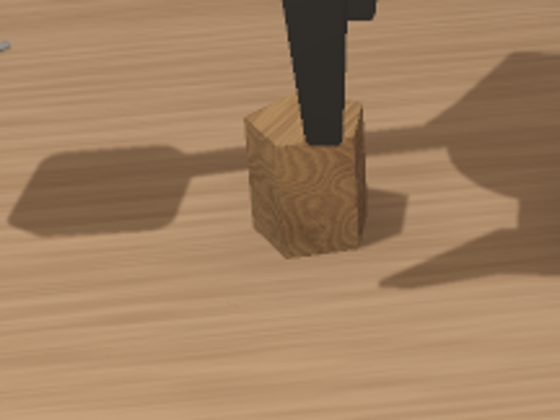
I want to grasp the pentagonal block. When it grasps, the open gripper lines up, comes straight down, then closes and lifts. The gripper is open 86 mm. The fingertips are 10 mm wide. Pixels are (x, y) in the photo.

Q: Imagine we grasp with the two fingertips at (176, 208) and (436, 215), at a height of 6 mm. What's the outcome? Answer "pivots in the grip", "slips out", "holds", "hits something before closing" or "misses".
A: holds
